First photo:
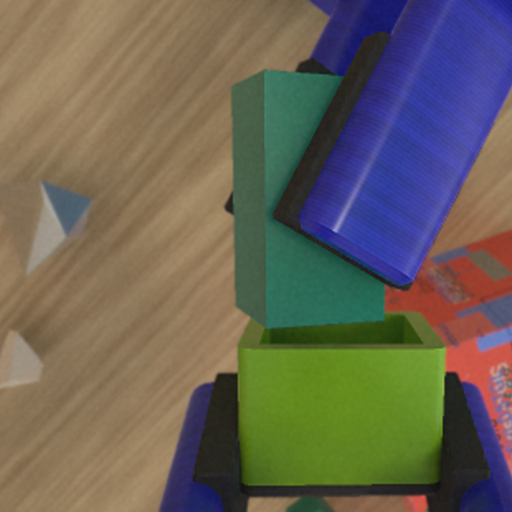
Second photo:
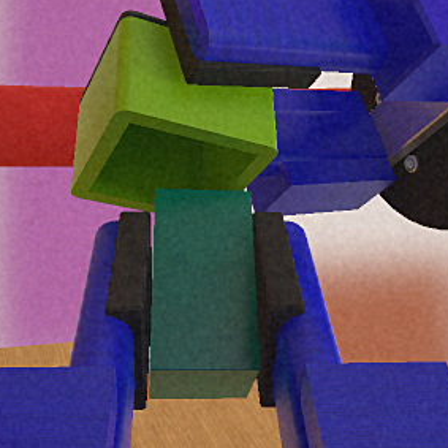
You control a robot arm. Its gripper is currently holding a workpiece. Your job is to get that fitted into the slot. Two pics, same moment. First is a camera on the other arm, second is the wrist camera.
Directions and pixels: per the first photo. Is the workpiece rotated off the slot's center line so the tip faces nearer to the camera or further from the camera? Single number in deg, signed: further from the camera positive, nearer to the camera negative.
0
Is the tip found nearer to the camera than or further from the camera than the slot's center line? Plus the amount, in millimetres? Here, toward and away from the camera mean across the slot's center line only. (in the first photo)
Nearer, 9.0 mm
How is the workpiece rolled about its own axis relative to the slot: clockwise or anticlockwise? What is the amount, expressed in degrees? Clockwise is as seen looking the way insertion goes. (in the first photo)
Anticlockwise, 20 deg
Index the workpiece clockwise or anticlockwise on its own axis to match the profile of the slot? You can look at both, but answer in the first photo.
Clockwise
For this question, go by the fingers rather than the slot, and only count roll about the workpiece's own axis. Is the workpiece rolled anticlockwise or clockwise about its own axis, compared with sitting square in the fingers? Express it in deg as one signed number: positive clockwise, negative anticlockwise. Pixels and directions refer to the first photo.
2
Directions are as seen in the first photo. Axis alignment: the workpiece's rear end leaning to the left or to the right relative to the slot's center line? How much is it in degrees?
0 deg
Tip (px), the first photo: (306, 313)
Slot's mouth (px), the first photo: (339, 327)
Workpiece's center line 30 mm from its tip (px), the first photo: (306, 122)
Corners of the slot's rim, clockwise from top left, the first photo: (269, 313), (404, 314), (424, 344), (259, 344)
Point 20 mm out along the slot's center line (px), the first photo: (340, 212)
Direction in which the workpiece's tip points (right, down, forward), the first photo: [-0.02, 0.98, 0.20]
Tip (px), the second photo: (199, 212)
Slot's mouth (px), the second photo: (170, 174)
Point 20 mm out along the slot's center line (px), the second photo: (169, 265)
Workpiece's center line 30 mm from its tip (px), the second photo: (201, 353)
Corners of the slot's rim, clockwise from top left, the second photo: (129, 122), (258, 155), (203, 215), (88, 191)
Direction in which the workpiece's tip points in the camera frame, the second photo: [-0.03, -0.85, 0.52]
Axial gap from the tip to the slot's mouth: 4.1 mm
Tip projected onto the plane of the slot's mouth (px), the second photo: (199, 195)
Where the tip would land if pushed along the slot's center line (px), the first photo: (306, 338)
